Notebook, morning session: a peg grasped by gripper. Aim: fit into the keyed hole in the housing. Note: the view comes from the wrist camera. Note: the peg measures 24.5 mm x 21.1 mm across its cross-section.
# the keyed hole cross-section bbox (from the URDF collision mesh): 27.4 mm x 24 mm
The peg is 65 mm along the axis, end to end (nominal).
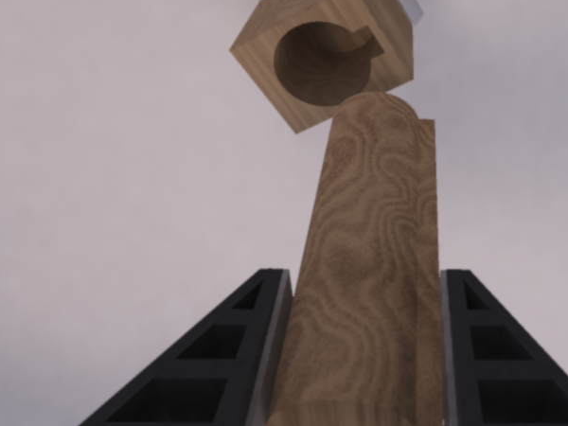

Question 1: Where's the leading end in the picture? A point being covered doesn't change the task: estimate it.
(376, 126)
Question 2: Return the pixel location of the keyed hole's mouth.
(322, 65)
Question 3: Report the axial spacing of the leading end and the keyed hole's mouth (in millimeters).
10.4
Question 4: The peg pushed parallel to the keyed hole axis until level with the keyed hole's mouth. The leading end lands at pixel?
(378, 103)
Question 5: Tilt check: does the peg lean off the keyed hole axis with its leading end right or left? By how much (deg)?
0 degrees
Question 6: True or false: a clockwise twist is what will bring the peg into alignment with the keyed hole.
False
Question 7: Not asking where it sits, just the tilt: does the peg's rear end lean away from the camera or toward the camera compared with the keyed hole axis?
away
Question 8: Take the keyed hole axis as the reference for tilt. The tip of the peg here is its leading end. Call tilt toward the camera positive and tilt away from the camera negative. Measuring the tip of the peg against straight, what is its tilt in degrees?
+5°
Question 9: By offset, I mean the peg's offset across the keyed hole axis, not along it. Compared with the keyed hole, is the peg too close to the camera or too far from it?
Too far
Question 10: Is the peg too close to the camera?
No.
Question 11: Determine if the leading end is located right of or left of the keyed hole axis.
right
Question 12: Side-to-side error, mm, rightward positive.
15.3 mm
